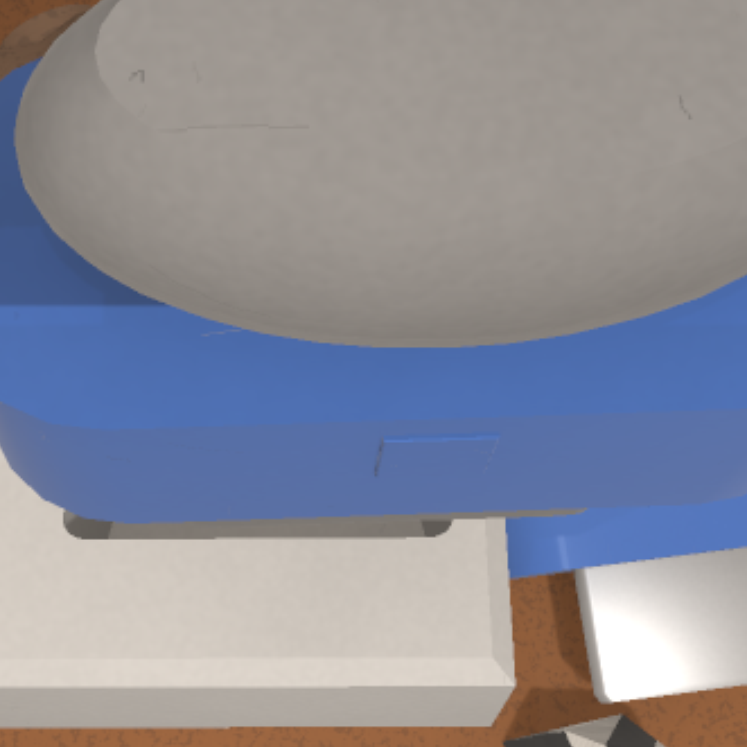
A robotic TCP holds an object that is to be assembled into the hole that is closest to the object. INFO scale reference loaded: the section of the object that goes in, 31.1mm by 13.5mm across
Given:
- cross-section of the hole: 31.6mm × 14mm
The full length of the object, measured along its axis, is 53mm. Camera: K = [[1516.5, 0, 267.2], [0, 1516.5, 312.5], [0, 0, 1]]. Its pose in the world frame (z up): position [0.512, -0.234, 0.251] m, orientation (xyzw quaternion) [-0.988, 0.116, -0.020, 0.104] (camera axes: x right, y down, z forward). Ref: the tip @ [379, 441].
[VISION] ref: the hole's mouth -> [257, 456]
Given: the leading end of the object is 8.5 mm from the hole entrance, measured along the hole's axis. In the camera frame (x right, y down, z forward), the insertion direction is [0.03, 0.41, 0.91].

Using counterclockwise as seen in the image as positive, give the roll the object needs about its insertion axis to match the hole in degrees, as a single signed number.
-2.3
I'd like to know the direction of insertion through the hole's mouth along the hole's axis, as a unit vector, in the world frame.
[0.00, -0.22, -0.98]
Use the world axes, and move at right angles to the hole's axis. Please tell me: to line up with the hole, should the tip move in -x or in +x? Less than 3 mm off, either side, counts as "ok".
-x
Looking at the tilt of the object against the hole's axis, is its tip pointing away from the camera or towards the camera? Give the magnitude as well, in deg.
0.0°
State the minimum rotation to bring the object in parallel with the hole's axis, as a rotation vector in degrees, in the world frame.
[-1, -2, 0]
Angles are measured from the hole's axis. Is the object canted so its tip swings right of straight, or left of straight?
Left
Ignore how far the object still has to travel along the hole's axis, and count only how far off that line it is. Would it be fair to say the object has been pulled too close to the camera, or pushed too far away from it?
pulled
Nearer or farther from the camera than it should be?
nearer
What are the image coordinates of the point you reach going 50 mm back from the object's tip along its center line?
[456, 83]
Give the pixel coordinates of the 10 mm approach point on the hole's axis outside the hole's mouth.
[252, 413]
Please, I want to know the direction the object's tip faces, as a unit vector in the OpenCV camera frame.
[0.00, 0.41, 0.91]
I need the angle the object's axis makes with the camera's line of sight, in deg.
19.8°
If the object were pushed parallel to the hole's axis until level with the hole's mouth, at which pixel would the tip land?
[375, 475]
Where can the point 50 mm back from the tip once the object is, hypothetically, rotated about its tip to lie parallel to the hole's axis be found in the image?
[413, 83]
